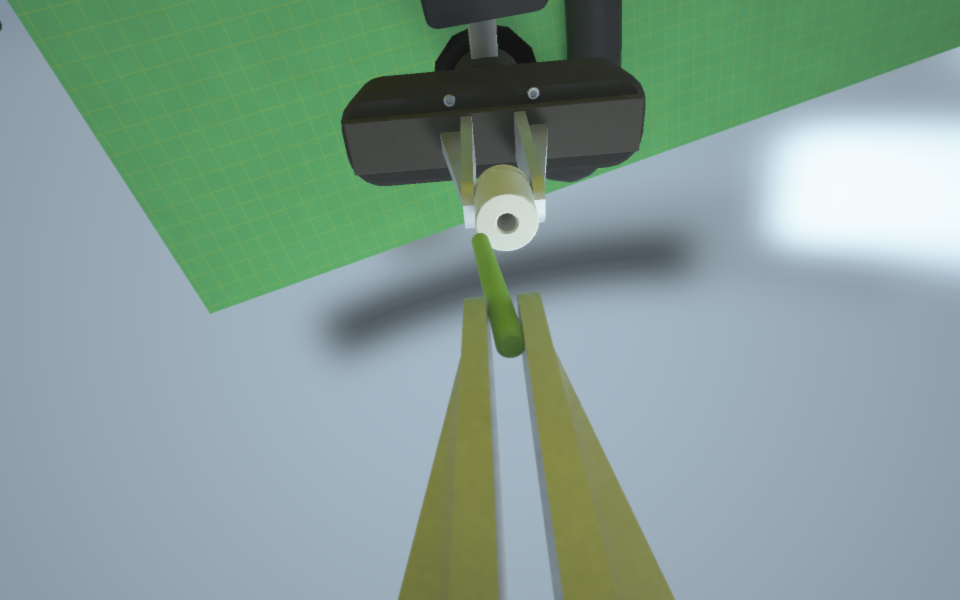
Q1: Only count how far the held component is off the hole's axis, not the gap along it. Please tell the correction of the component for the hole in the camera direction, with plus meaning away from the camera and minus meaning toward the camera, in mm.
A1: -1.4 mm

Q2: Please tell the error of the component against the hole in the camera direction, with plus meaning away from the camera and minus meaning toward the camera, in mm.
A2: +1.4 mm

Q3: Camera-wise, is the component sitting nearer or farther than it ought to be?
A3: farther

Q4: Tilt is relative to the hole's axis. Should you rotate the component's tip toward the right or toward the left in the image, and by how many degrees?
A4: Toward the right, 4°

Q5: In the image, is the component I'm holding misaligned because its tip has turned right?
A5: No

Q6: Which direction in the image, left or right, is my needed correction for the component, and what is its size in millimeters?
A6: Right, 7.5 mm

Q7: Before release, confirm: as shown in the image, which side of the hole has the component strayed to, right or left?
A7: Left

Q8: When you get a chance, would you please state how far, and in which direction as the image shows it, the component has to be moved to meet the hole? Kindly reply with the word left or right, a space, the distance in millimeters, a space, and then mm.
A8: right 7.5 mm

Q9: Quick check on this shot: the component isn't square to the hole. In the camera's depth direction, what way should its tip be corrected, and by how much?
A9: Toward the camera, 13°

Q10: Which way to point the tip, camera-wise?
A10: Toward the camera.
